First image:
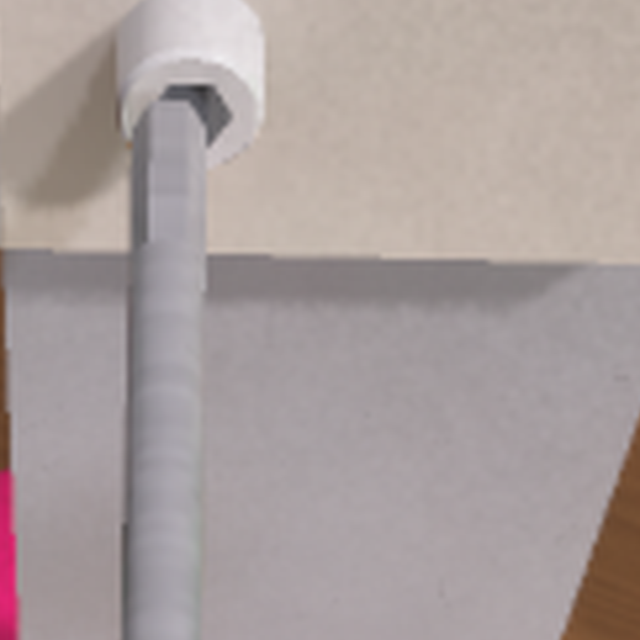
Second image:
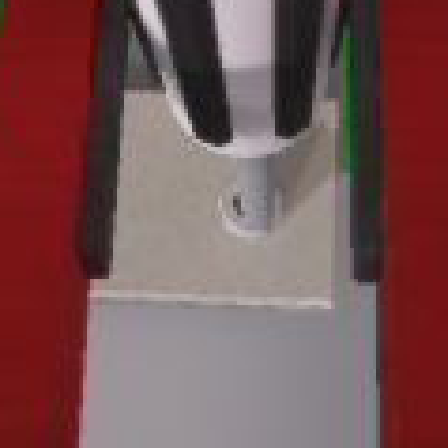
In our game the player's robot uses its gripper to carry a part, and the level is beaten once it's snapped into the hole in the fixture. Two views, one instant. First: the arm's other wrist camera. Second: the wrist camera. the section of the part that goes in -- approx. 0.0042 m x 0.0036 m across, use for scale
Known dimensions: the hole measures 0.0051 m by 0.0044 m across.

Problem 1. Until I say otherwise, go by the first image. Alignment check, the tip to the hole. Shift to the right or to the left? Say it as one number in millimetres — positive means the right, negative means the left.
1.2
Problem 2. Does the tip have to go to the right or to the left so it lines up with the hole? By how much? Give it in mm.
1.2 mm right
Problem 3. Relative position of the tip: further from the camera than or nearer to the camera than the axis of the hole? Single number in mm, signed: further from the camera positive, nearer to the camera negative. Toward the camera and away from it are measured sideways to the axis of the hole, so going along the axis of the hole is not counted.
-2.4
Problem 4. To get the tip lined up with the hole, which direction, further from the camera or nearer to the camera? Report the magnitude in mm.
2.4 mm further
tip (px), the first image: (169, 124)
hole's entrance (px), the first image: (189, 116)
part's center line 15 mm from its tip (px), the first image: (165, 342)
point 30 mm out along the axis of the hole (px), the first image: (184, 555)
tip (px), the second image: (258, 217)
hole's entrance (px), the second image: (250, 202)
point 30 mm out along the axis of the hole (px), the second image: (246, 166)
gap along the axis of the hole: 3.2 mm
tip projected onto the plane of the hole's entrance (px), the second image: (259, 220)
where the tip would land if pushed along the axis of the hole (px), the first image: (169, 80)
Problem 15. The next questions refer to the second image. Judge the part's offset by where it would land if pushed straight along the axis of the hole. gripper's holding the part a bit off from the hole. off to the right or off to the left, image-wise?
to the right
